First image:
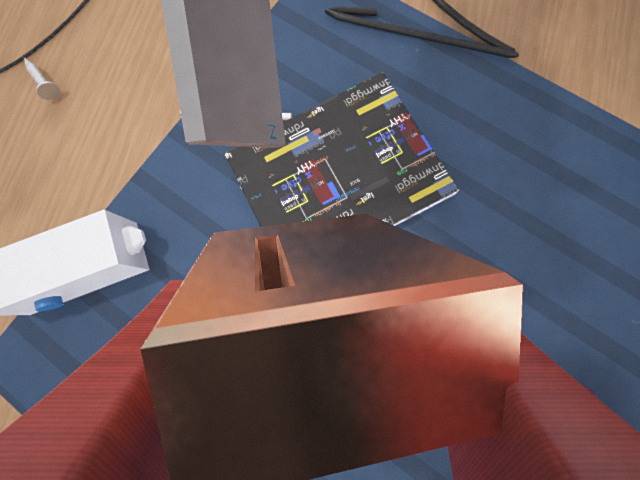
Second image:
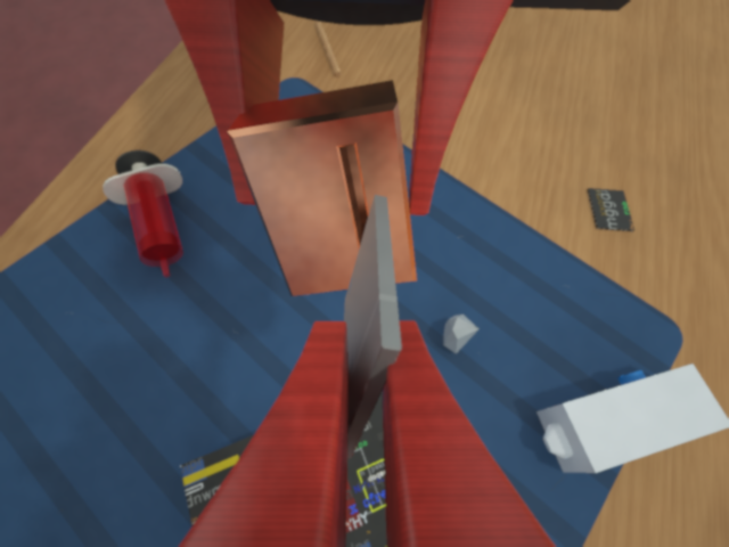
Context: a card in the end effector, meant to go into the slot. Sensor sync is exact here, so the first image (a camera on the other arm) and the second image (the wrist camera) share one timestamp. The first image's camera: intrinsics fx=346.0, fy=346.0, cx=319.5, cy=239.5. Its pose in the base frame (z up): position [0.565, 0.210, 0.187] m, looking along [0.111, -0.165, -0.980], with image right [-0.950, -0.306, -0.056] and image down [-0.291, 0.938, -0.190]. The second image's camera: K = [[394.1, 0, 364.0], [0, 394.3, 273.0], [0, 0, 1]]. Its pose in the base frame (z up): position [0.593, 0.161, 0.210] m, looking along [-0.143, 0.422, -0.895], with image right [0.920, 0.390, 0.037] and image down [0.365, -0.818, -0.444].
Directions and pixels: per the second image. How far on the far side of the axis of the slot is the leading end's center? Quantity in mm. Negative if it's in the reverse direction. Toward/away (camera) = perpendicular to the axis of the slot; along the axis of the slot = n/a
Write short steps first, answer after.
The second image: leading end at (363, 252), slot at (358, 204)
The first image: leading end at (248, 145), slot at (269, 254)
Let g be the gap along the axis, d the offset away from the second image's camera, and s the offset to the right in the second image
s ≈ 1.2 mm
In the second image it looks 8.6 mm out along the axis: 0.5 g + 0.87 d - 0.01 s = 8.6
In the first image it looks 14.0 mm out along the axis: 0.97 g + 0.24 d + 0.04 s = 14.0
Solving: g = 13.9 mm, d = 1.9 mm
So: 1.9

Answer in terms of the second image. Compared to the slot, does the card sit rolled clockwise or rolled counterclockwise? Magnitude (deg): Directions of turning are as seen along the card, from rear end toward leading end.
23° clockwise

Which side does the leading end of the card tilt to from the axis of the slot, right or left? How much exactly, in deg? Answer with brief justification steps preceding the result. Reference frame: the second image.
Leading end at (363, 252)
30 mm back along its center line: (364, 397)
If it were straight, that would be at (364, 397)
The difference has a component of 0.1 px left
At about 8.08 px/mm, that's 0.1 / 8.08 = 0.0 mm
Its rear end leans asin(0.0 / 30) = 0° that way
So: 0°

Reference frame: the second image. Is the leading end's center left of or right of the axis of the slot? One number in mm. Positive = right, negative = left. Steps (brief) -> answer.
Leading end at (363, 252), slot at (358, 204)
Gap along the axis ≈ 13.9 mm
Pushed straight in, it lands at (363, 213)
Its miss has a component of 5.7 px right
Scale that way ≈ 4.81 px/mm
Offset = 5.7 / 4.81 = 1.2 mm
So: 1.2

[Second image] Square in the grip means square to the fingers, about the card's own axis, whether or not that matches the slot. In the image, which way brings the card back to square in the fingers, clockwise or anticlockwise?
anticlockwise

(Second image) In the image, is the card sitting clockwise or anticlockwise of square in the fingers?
clockwise
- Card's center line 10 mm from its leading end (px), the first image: (237, 59)
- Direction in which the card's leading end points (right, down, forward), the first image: [0.09, 0.97, 0.22]
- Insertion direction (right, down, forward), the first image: [0.09, 0.97, 0.22]
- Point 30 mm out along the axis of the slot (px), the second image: (356, 307)
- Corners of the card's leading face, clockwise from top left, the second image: (374, 193), (387, 196), (355, 300), (345, 298)
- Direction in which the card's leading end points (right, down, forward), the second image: [0.00, -0.64, 0.77]
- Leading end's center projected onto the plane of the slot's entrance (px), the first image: (262, 251)
